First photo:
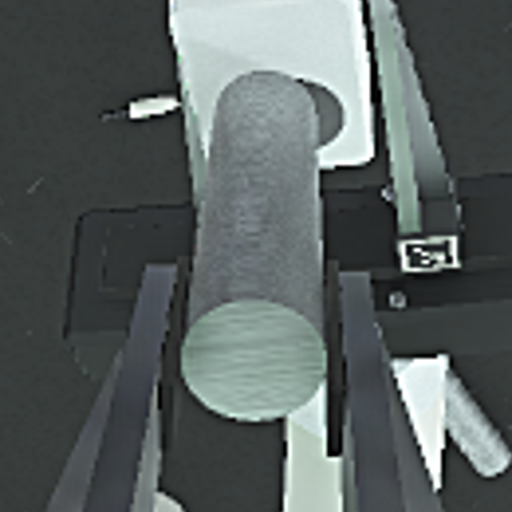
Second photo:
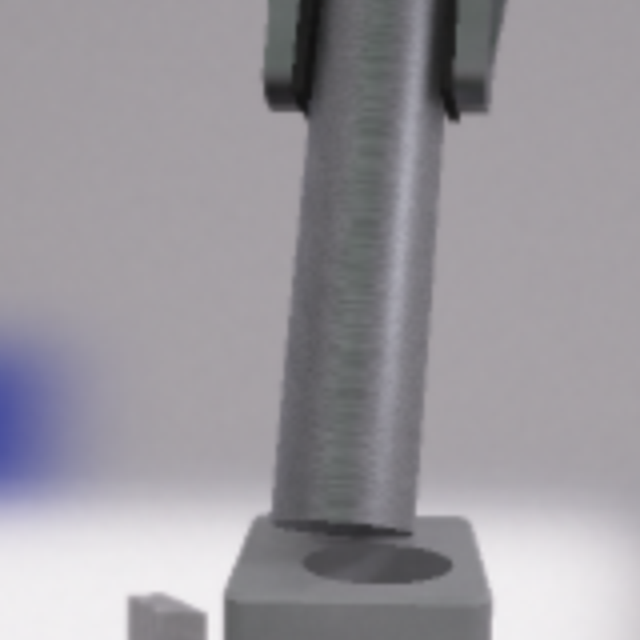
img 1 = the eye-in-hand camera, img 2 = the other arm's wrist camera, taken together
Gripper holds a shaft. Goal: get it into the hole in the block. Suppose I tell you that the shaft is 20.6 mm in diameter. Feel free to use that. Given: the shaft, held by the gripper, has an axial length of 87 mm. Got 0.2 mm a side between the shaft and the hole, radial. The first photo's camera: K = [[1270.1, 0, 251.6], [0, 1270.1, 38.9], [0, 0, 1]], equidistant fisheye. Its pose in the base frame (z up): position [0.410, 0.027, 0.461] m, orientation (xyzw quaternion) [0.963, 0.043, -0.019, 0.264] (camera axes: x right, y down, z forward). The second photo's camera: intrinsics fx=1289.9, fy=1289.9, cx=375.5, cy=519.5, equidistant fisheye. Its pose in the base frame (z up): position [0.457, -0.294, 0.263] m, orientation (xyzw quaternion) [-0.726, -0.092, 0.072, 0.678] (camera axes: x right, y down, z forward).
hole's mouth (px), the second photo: (377, 563)
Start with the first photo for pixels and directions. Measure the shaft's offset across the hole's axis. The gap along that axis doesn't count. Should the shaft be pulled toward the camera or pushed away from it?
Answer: pushed
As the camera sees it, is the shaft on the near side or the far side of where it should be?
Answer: the near side
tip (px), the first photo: (265, 117)
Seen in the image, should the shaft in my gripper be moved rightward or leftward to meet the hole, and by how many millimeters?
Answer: Rightward, 5.8 mm
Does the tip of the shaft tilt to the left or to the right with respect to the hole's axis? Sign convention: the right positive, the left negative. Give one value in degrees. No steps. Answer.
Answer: 0
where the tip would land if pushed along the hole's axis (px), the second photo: (341, 554)
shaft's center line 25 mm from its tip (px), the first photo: (262, 171)
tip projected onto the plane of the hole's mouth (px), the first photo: (265, 105)
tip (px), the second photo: (341, 529)
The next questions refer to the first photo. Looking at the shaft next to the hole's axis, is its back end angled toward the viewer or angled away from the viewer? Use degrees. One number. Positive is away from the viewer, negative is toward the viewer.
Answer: -20
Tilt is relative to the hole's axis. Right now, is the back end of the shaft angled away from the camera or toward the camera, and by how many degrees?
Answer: Toward the camera, 20 degrees
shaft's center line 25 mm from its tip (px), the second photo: (356, 358)
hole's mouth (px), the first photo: (293, 117)
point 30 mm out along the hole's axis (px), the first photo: (291, 226)
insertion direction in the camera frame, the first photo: [0.04, -0.64, 0.77]
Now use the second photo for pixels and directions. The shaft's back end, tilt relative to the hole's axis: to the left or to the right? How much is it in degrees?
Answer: right, 4°
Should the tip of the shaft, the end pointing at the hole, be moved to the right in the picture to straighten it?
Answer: Yes
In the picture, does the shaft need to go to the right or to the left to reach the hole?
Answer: It needs to go to the right.
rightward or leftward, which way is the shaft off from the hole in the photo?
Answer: leftward
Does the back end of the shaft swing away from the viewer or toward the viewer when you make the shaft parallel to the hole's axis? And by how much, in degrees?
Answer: toward, 20°
